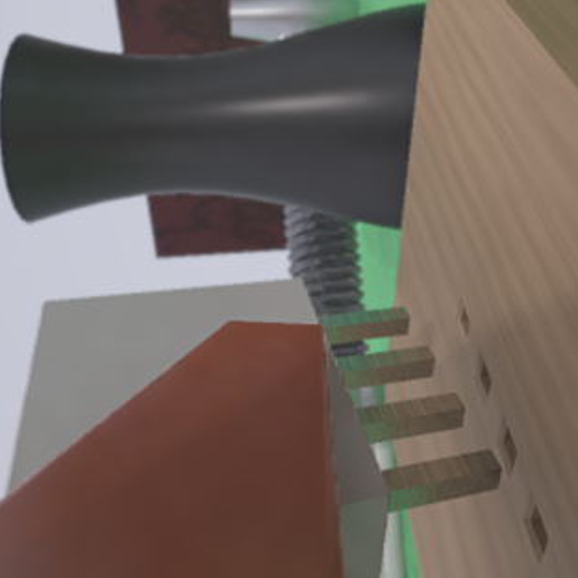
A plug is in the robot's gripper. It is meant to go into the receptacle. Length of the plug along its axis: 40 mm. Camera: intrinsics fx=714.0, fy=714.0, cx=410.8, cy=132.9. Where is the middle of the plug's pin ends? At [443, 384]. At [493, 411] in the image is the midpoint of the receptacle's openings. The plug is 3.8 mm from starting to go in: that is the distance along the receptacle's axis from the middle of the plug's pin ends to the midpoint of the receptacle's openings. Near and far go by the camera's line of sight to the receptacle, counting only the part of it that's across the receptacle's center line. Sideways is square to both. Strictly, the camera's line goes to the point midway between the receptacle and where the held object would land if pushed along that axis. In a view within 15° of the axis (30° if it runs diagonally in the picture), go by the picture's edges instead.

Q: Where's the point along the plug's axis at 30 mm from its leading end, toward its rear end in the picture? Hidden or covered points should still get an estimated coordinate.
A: [142, 431]
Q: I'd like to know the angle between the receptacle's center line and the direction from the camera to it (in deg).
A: 73°
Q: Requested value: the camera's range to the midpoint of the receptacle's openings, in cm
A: 7.8 cm
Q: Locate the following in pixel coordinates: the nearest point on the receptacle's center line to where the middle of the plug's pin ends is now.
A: [457, 415]
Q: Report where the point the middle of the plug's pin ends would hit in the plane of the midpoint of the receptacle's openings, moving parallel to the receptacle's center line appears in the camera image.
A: [478, 380]
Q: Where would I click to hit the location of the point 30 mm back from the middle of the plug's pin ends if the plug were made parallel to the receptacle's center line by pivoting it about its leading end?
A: [145, 417]
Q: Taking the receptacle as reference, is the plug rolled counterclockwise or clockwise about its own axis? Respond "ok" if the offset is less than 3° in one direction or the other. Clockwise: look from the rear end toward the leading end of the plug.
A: counterclockwise
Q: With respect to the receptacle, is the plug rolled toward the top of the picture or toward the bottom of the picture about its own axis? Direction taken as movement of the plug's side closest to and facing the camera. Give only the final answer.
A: up
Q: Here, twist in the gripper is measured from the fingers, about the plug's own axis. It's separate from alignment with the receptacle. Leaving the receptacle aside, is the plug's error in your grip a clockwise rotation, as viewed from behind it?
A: Yes
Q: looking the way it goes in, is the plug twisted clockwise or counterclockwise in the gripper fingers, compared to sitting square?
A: clockwise
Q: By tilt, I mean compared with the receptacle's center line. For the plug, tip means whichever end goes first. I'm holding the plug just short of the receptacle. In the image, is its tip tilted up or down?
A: Up
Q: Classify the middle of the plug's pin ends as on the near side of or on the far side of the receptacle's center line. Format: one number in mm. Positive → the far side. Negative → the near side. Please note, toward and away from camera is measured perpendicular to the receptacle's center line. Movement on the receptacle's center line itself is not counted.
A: 4.1
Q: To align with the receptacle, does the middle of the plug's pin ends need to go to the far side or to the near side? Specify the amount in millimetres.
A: near side, 4.1 mm
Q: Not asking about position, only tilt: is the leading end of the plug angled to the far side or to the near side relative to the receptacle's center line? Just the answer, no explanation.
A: far side
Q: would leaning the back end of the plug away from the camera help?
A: yes
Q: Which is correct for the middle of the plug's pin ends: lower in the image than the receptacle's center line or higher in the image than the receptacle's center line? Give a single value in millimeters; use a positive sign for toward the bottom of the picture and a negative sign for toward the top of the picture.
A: -3.1
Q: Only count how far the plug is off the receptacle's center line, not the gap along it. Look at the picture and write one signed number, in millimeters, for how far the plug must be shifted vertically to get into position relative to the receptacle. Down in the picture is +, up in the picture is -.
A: +3.1 mm
